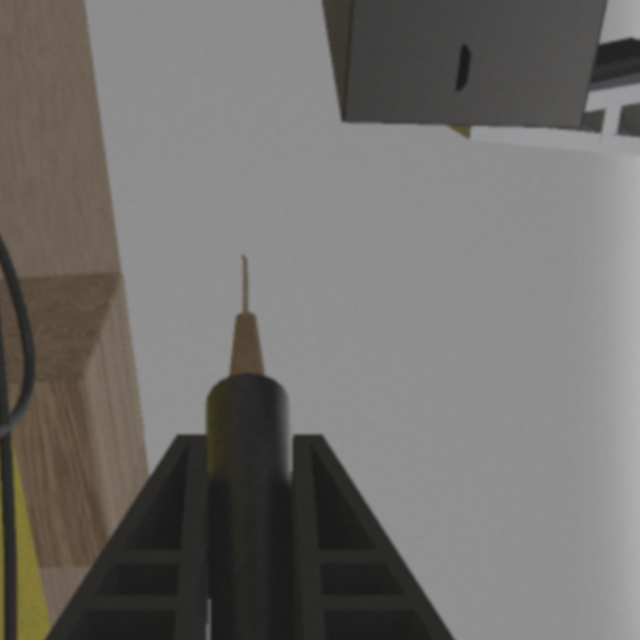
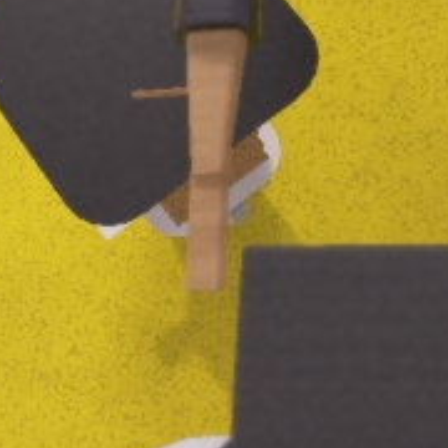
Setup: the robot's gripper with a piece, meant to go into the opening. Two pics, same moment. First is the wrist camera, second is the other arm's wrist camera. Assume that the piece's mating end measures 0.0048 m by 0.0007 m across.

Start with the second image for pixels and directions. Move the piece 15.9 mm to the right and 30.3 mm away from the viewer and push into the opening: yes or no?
No. That move goes the wrong way. Swing the piece's rear end 2.2° to the right, pivoting on its tip. Shift the piece 15.9 mm to the right and 30.3 mm toward the viewer. Then push it straight in.
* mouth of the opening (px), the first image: [463, 68]
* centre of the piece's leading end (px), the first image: [245, 270]
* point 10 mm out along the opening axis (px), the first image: [476, 97]
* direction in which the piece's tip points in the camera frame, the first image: [-0.01, -0.67, 0.74]
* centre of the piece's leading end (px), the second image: [204, 290]
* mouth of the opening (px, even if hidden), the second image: [360, 289]
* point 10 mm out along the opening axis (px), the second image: [365, 185]
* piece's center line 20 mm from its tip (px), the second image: [211, 125]
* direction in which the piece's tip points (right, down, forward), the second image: [0.02, 0.97, -0.22]
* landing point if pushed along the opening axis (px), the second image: [200, 342]
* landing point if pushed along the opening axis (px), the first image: [245, 249]
